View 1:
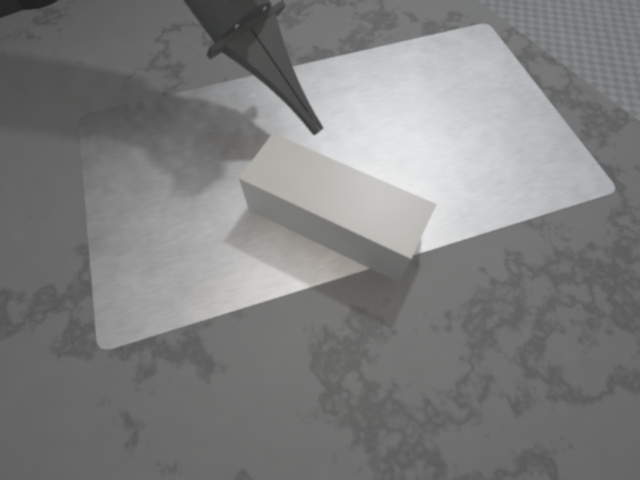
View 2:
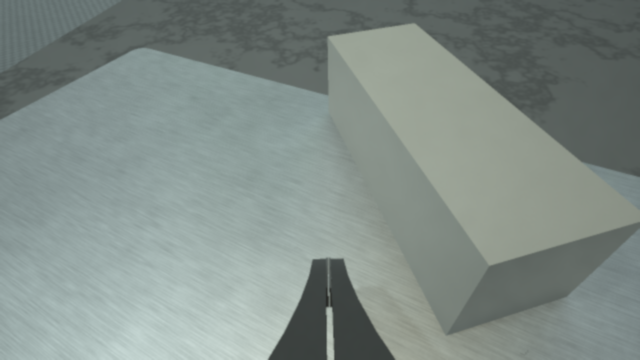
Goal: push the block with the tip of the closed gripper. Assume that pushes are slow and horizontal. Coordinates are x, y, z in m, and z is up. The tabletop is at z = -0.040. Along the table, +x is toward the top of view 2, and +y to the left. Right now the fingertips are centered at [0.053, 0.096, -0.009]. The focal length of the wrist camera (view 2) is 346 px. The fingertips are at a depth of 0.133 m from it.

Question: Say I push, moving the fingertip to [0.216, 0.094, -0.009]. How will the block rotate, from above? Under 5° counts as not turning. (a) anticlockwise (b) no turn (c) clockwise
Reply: b

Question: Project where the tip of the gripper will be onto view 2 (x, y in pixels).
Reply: [327, 62]
